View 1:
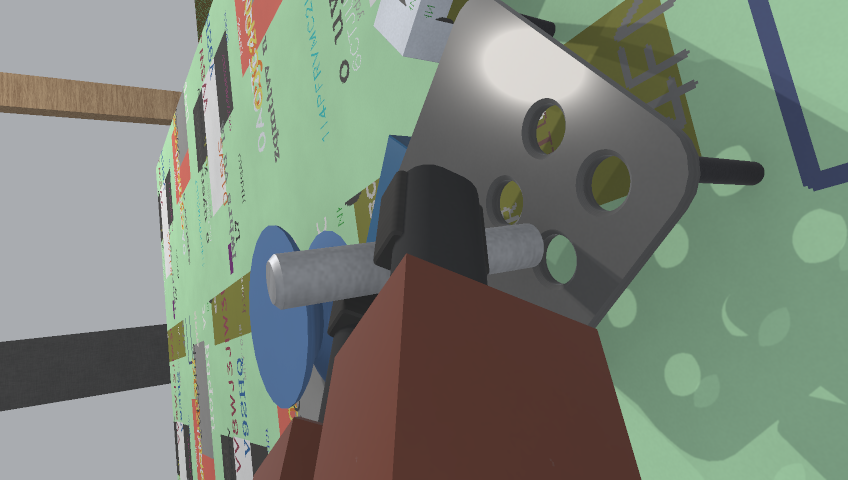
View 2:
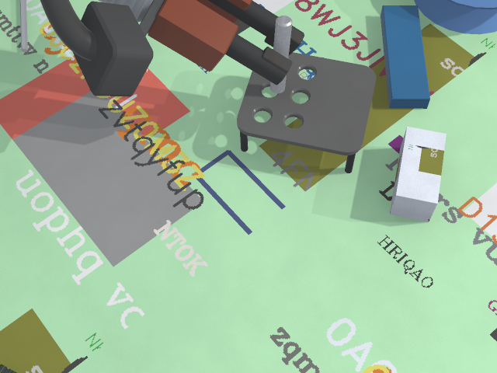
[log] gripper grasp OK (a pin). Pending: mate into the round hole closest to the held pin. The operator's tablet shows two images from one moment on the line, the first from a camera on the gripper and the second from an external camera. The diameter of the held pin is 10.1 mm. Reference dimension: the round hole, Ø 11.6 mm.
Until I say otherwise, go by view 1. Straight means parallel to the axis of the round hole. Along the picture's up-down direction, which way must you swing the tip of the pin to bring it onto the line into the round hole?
Downward

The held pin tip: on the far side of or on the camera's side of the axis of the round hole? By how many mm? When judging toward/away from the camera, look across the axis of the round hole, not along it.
Far side, 3.6 mm

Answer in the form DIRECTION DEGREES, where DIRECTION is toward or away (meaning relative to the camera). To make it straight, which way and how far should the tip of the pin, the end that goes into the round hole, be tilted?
away 6

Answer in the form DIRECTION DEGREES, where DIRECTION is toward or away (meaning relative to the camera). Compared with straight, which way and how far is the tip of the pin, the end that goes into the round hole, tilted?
toward 6
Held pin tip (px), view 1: (532, 244)
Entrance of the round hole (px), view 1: (553, 259)
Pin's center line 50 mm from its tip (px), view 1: (321, 275)
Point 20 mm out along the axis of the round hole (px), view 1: (484, 265)
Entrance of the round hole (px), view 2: (269, 89)
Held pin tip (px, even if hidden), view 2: (277, 89)
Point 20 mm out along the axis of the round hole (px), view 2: (270, 70)
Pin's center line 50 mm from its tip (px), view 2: (283, 31)
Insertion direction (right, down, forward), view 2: [0.02, 0.50, 0.87]
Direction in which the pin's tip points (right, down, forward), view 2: [-0.04, 0.59, 0.80]
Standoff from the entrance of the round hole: 2.3 mm
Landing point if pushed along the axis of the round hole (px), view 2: (277, 91)
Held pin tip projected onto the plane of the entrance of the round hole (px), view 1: (540, 244)

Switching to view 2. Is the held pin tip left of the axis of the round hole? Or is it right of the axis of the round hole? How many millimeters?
Right, 5.0 mm
